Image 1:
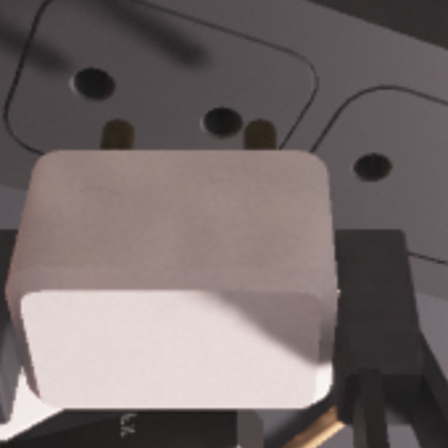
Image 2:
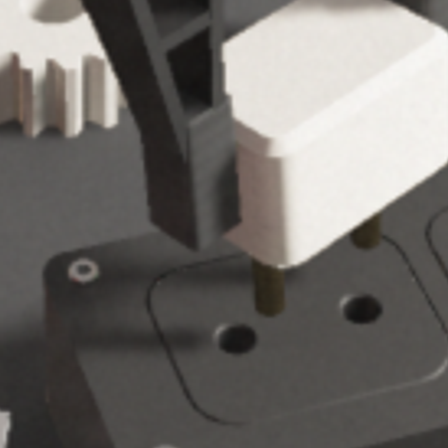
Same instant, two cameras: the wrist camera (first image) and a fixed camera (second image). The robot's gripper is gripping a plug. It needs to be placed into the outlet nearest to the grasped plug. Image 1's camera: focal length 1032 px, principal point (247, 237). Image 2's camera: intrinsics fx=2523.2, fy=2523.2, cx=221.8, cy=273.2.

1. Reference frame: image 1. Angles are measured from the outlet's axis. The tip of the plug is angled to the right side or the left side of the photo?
It is angled to the right side.
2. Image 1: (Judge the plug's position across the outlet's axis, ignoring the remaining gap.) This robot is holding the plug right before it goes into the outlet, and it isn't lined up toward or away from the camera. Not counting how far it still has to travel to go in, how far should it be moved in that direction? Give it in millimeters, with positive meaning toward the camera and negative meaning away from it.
-1 mm
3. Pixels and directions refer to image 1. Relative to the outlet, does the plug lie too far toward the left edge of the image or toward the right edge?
It lies too far toward the right edge.
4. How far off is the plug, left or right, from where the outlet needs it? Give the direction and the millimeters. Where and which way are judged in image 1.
4 mm right
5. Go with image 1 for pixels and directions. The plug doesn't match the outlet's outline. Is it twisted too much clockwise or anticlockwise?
anticlockwise
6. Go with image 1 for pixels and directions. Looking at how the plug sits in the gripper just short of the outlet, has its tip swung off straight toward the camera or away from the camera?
Its tip has swung 6° away from the camera.
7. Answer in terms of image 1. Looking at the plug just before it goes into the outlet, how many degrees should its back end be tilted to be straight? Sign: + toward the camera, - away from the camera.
-6°
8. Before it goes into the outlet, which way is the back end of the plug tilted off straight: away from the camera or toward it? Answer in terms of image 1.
The back end is tilted 6° toward the camera.
